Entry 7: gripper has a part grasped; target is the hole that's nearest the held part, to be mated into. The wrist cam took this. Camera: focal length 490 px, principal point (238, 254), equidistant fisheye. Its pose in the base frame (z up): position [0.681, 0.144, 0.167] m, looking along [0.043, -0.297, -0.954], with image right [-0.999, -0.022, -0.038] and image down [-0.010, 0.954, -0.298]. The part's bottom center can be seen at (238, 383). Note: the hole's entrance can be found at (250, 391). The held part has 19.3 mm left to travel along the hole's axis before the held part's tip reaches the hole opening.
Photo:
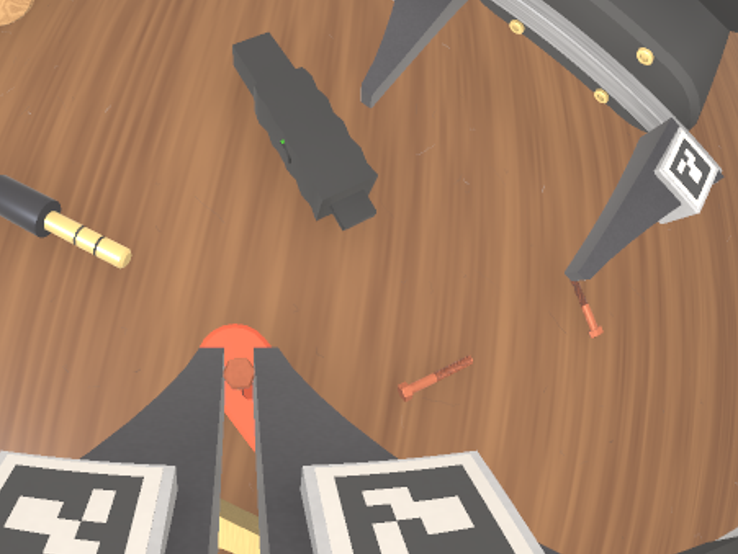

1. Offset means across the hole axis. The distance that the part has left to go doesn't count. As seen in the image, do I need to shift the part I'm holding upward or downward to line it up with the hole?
downward
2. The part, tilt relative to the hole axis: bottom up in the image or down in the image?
down
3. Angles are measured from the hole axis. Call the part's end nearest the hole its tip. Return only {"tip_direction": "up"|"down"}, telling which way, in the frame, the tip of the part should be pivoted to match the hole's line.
{"tip_direction": "up"}
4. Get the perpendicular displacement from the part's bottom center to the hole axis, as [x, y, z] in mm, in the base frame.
[-2.0, 1.1, 0.0]
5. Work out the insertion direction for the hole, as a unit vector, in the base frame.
[0.00, 0.00, -1.00]
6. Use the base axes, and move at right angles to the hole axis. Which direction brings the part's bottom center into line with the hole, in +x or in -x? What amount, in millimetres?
-x, 2.0 mm
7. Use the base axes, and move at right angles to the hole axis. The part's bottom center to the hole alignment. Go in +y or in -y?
+y
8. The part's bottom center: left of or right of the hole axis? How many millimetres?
left, 2.0 mm
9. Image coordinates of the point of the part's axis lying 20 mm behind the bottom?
(239, 374)
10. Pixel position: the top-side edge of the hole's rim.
(250, 382)
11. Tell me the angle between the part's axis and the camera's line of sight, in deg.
4°
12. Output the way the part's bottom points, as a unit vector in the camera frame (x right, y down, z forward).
[0.00, 0.32, 0.95]
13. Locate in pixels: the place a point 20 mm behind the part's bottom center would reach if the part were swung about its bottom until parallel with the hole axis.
(234, 378)
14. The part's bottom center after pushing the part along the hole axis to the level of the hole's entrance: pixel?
(241, 386)
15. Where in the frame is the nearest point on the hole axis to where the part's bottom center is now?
(248, 388)
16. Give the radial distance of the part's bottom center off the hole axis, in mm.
2.3 mm
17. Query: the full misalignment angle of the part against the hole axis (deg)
3°
